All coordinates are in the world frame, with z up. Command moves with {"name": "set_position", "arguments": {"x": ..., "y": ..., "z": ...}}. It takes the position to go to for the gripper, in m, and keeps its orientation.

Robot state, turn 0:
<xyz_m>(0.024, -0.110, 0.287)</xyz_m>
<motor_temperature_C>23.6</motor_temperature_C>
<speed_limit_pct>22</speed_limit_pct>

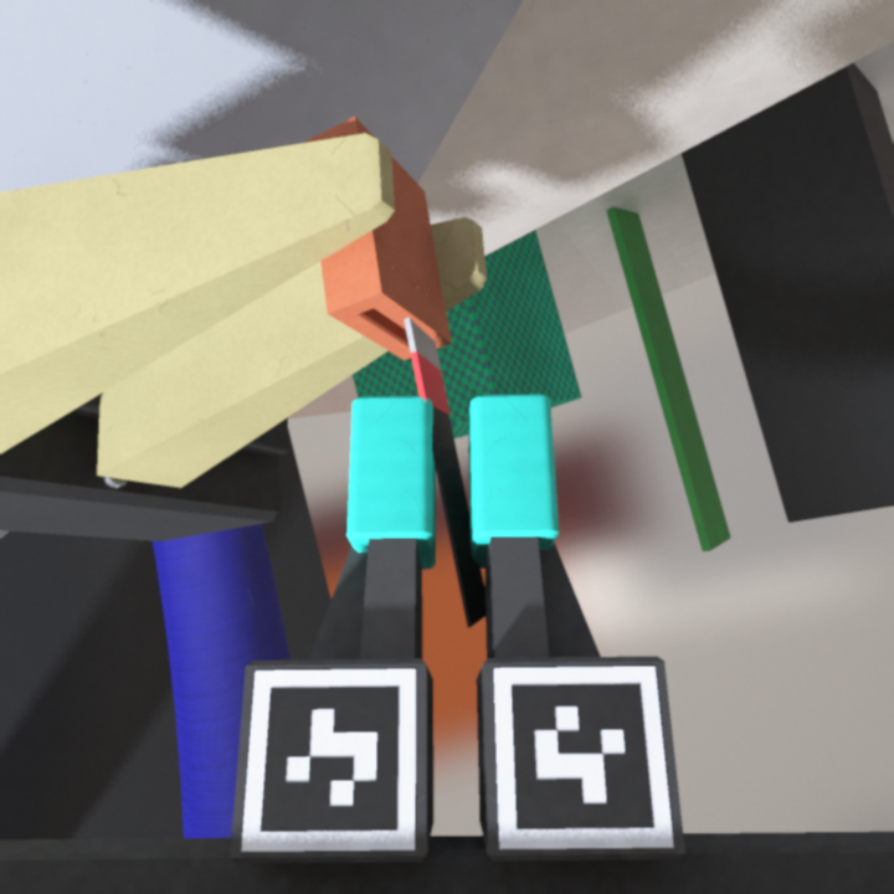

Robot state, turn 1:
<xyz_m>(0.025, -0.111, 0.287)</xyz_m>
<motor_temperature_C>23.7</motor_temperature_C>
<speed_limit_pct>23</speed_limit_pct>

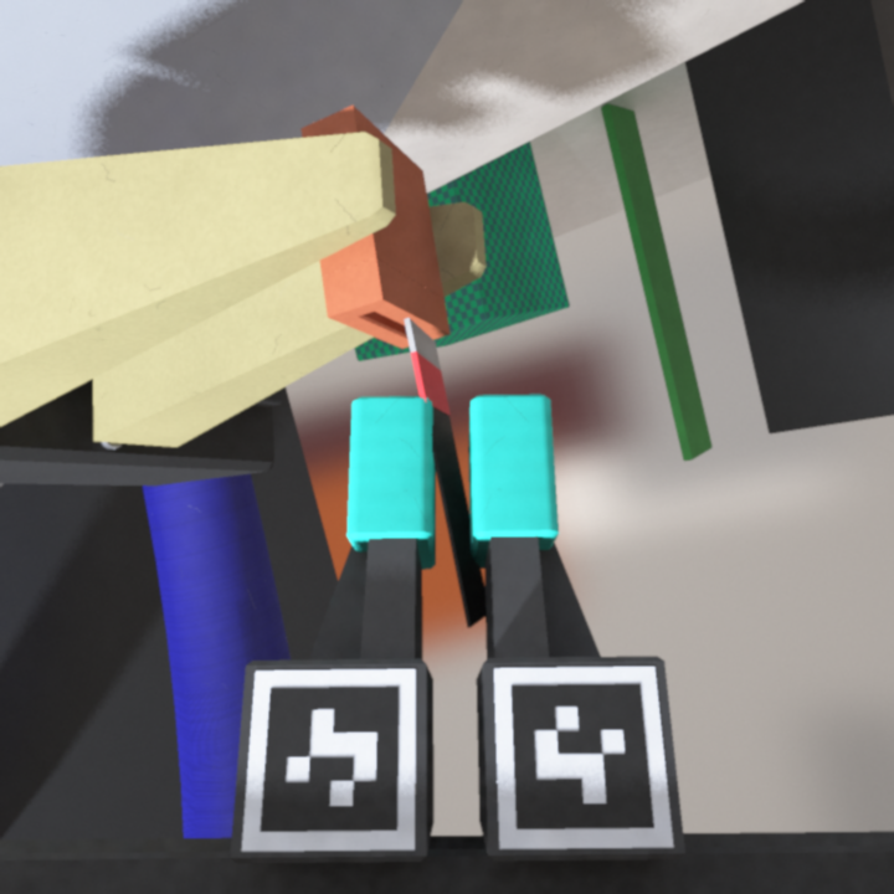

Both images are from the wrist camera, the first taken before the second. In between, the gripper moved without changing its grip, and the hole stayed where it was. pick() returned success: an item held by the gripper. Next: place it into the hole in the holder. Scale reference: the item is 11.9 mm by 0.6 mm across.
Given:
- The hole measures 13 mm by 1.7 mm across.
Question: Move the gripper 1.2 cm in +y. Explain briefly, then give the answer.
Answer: Now at (0.025, -0.111, 0.287)
Move by (0.000, 0.012, 0.000)
x: 0.025 + 0.000 = 0.025
y: -0.111 + 0.012 = -0.099
z: 0.287 + 0.000 = 0.287
Final answer: {"name": "set_position", "arguments": {"x": 0.025, "y": -0.099, "z": 0.287}}
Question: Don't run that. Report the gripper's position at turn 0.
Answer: (0.024, -0.110, 0.287)
